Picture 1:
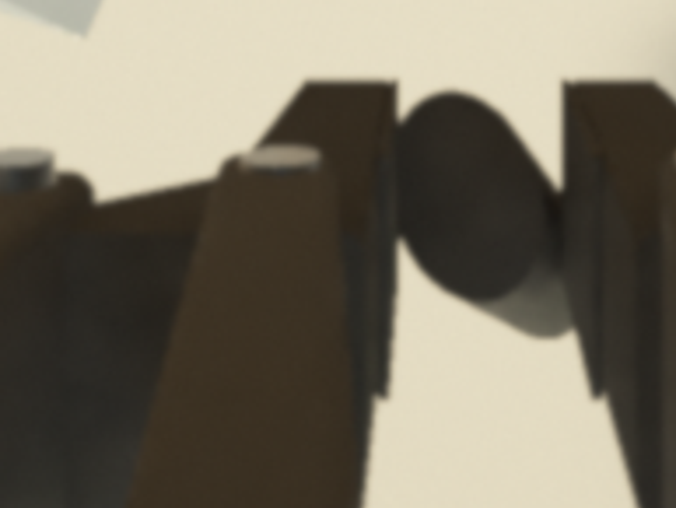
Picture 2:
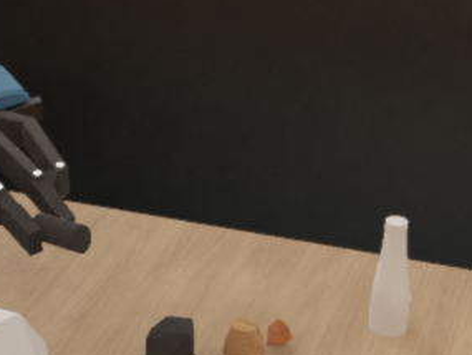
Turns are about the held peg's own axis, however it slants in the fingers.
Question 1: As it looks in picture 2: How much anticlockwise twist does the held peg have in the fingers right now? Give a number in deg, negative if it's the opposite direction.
-18
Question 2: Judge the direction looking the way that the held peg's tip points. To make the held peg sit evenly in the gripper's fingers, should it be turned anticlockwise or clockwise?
Clockwise
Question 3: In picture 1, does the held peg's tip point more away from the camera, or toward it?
Away
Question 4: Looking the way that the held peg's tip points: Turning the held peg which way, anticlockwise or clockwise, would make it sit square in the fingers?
Clockwise
